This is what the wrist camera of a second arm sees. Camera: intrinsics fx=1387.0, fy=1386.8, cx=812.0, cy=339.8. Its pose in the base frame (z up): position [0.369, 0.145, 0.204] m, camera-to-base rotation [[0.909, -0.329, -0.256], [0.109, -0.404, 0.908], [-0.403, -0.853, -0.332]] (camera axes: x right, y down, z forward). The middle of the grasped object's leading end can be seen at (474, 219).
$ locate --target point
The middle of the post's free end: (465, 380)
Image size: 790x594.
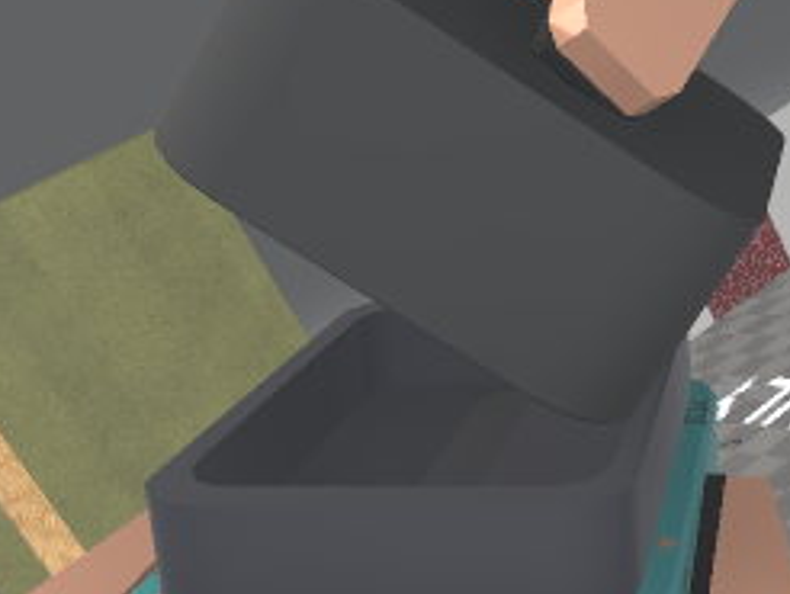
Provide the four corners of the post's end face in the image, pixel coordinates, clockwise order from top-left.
(116, 505), (359, 299), (692, 299), (628, 505)
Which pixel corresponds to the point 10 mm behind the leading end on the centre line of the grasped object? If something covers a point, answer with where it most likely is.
(532, 125)
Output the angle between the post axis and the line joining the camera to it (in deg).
72 degrees
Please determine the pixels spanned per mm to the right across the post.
12.2
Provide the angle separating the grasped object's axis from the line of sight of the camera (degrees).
73 degrees
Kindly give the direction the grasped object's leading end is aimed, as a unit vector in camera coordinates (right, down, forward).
[-0.56, 0.80, 0.24]
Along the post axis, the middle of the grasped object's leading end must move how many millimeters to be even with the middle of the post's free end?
12.0 mm
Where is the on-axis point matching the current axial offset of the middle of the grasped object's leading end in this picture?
(454, 242)
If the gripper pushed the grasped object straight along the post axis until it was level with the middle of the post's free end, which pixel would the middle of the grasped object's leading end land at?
(484, 349)
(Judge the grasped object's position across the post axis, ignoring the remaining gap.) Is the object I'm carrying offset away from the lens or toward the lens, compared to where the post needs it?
It's offset away from the lens.
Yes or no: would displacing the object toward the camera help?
Yes
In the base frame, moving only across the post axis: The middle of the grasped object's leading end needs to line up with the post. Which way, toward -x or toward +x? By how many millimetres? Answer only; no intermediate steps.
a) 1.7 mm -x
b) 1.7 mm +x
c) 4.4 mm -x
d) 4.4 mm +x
b
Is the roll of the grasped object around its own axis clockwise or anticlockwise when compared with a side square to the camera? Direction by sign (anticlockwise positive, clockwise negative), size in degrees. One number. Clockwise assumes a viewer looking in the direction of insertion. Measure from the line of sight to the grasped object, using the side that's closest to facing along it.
-6
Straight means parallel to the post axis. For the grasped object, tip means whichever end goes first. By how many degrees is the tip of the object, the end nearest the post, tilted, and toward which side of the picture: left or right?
33° to the left
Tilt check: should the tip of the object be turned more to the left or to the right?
right
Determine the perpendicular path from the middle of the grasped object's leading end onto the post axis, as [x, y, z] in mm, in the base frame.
[1.7, -8.7, 0.4]
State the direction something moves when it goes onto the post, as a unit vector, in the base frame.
[-0.39, -0.12, -0.91]
